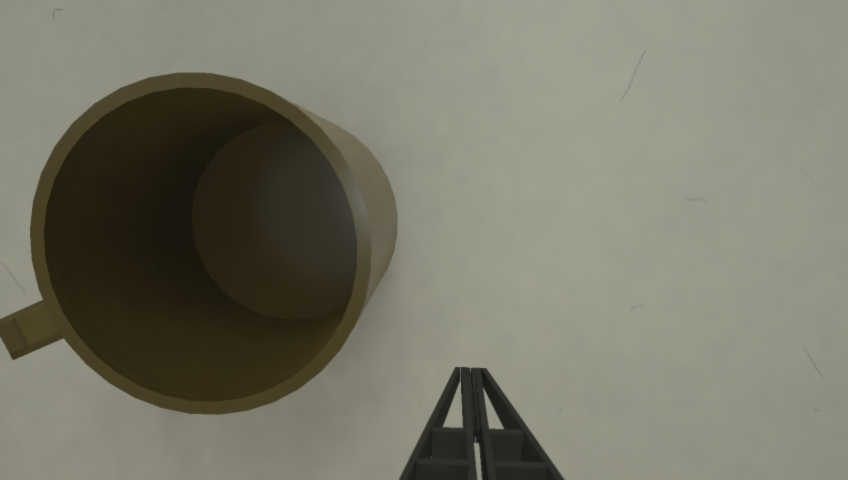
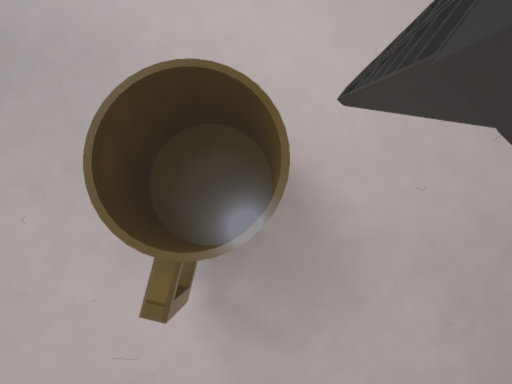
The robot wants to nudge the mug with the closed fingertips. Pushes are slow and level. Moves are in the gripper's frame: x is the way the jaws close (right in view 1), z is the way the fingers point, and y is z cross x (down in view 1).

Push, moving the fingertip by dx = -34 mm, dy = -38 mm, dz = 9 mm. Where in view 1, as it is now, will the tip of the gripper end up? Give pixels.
[349, 230]

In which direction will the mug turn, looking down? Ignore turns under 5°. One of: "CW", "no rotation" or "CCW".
CCW

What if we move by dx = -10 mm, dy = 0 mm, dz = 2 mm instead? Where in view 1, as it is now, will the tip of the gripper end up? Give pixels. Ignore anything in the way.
[433, 368]

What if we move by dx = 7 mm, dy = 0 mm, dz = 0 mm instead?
[493, 374]
